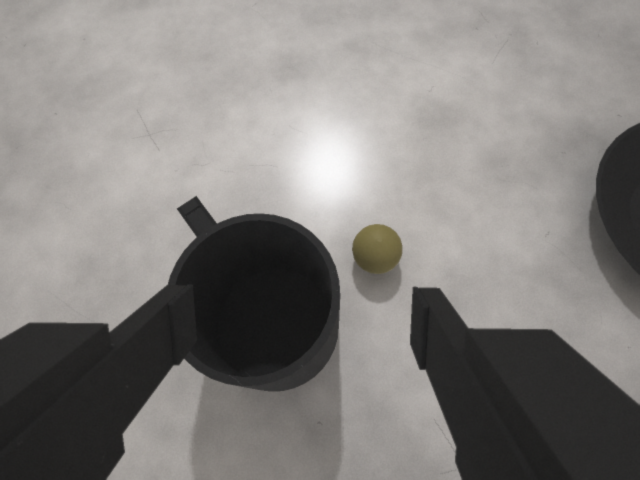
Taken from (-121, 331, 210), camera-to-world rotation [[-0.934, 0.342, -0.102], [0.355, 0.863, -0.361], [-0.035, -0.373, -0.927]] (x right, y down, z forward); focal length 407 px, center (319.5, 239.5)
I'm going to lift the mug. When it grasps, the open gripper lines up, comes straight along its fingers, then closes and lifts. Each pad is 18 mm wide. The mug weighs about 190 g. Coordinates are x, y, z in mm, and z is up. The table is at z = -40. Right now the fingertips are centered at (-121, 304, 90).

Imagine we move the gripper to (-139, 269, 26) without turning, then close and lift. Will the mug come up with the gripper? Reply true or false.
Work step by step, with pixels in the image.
Open fingertips: (256, 258) and (390, 259)
Their height above the table: 66 mm
Way in: clear.
The fingers overlap it by 21 mm from their tips.
Width at the pads: 15 mm
Once gripped, the pads press on it about 10° from head-on.
Weight: about 190 g
Center of mass: (261, 305)
The pads can hold that.
Answer: true

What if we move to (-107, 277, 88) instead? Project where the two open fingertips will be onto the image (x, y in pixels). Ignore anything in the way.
(134, 251) and (332, 252)

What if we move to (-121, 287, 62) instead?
(207, 284) and (377, 286)
